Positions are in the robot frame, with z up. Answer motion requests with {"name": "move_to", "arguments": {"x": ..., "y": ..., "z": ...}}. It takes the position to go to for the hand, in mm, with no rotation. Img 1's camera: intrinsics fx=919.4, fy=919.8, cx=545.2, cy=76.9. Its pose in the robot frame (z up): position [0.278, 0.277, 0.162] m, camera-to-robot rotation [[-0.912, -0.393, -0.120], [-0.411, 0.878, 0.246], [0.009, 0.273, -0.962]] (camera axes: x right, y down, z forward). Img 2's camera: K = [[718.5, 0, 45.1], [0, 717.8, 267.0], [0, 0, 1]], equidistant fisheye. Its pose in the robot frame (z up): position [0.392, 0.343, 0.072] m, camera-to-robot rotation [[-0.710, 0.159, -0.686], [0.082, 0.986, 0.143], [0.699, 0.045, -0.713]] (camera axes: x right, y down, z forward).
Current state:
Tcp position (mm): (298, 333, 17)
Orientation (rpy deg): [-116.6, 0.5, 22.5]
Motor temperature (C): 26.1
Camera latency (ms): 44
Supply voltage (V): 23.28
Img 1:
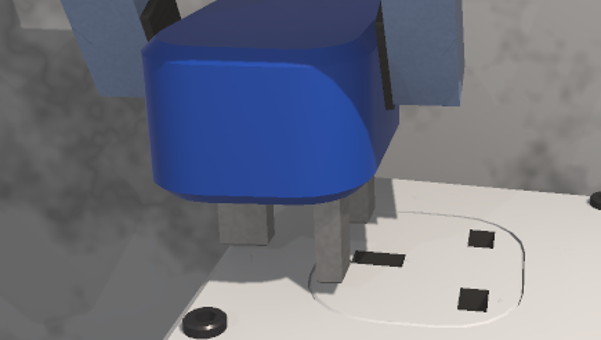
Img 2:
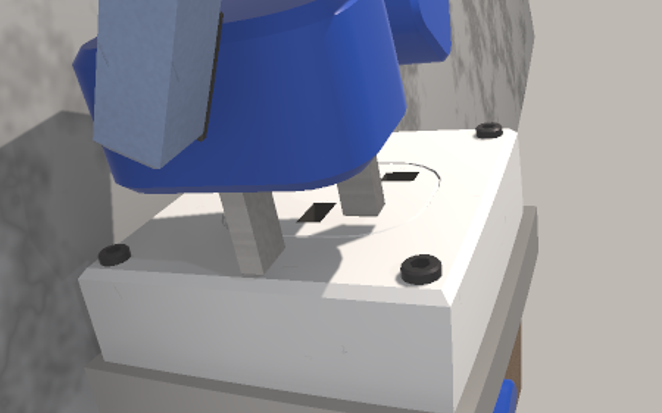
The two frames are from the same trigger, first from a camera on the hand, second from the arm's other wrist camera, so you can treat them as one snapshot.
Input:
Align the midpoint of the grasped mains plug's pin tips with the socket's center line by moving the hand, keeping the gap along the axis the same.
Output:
{"name": "move_to", "arguments": {"x": 277, "y": 326, "z": 17}}
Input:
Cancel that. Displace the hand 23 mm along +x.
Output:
{"name": "move_to", "arguments": {"x": 321, "y": 333, "z": 17}}
